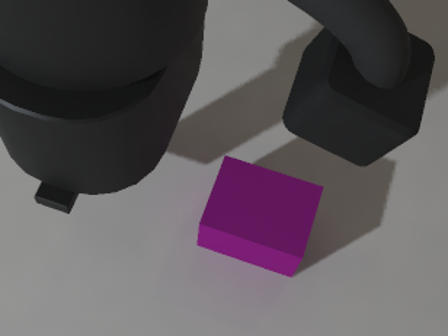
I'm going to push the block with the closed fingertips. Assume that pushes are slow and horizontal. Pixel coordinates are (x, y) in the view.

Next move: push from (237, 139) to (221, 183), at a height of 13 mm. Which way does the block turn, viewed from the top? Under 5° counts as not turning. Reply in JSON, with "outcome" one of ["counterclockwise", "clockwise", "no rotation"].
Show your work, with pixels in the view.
In the view, it goes mostly down.
The center of mass is at (258, 216).
The push's line passes left of the center of mass.
Pushing down, left of the center of mass, turns it counterclockwise.
Answer: {"outcome": "counterclockwise"}
